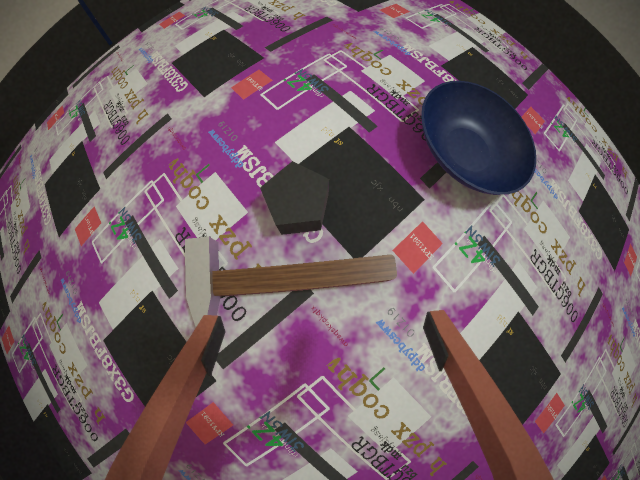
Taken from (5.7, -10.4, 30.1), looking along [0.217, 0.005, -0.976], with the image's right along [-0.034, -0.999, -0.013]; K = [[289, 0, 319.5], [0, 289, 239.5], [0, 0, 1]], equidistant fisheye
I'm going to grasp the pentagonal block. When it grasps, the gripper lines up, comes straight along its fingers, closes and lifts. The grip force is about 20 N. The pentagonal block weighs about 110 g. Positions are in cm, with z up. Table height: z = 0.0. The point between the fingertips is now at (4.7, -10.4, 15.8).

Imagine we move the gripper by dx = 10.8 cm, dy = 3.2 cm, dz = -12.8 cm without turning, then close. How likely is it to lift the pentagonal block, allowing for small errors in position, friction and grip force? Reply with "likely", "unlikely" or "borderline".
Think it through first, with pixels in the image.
Open fingertips: (238, 207) and (339, 204)
Their height above the table: 3.0 cm
Way in: clear.
The fingers overlap it by 1.7 cm from their tips.
Width at the pads: 5.8 cm
Once gripped, the pads press on it about 20° from head-on.
Weight: about 110 g
Center of mass: (297, 200)
The pads can hold that.
Answer: likely

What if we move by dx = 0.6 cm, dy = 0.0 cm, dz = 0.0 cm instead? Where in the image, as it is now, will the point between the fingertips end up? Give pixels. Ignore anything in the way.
(323, 313)

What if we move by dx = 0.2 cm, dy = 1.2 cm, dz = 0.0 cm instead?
(300, 320)

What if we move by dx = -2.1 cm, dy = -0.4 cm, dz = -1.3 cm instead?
(333, 361)

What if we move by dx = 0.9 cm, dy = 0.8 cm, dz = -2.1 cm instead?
(309, 307)

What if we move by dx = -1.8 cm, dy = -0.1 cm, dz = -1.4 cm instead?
(327, 356)

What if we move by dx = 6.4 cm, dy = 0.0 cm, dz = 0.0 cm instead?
(319, 200)

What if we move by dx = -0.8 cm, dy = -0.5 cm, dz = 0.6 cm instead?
(336, 342)

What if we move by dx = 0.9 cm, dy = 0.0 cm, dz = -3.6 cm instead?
(323, 307)
